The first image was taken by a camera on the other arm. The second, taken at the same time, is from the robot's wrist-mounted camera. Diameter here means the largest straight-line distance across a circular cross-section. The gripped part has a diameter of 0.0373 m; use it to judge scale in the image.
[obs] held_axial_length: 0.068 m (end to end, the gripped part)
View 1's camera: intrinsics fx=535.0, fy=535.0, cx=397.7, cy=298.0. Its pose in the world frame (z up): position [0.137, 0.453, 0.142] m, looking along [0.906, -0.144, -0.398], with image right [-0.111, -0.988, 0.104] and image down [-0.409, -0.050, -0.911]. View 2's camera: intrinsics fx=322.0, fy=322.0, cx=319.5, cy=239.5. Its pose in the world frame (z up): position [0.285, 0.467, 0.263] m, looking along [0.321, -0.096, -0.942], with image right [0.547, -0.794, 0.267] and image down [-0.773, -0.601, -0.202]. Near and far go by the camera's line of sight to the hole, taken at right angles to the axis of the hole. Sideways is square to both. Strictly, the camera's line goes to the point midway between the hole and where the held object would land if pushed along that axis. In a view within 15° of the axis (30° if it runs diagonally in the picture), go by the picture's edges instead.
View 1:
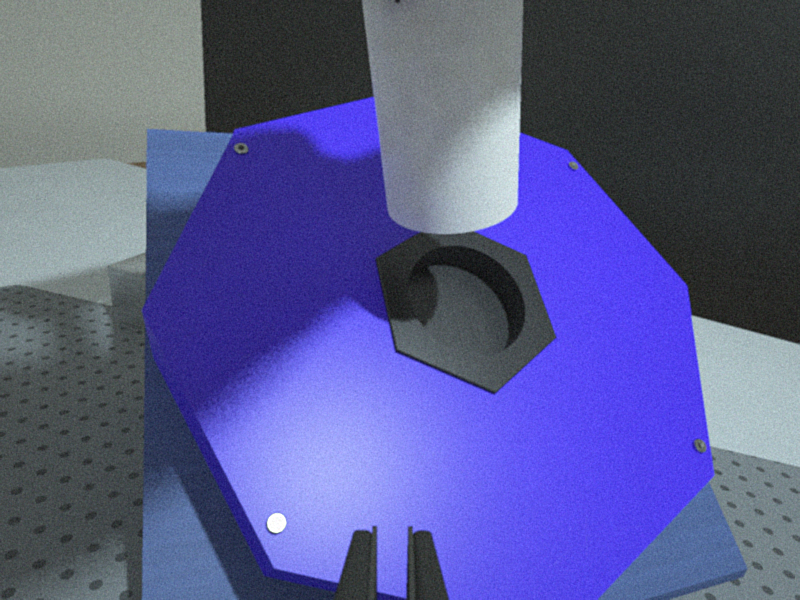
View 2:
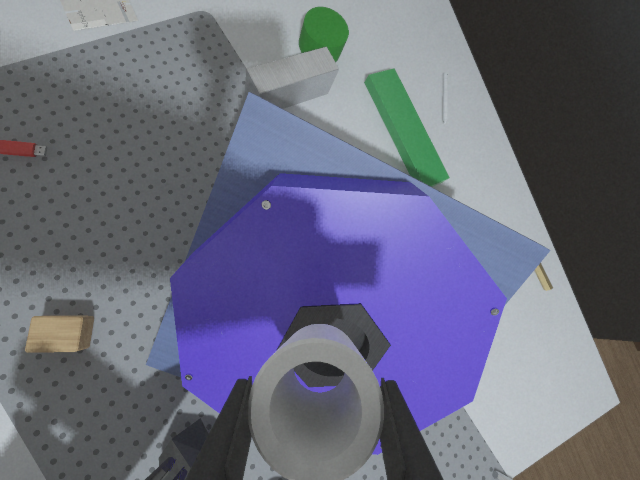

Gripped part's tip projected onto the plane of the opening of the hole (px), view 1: (416, 264)
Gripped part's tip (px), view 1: (451, 202)
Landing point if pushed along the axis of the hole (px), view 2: (319, 321)
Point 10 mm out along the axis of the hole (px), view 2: (334, 360)
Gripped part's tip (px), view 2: (319, 364)
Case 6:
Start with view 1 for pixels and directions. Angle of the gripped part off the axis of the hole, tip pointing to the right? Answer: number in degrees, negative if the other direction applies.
31
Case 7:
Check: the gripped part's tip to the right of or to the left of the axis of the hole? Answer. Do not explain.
Left
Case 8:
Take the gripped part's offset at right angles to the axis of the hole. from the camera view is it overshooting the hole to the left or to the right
to the left
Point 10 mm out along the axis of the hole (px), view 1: (480, 282)
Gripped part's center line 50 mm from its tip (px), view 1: (442, 9)
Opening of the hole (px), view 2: (333, 348)
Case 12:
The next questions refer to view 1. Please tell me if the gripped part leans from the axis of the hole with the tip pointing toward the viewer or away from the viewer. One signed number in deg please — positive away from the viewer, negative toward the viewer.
-12
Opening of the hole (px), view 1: (468, 297)
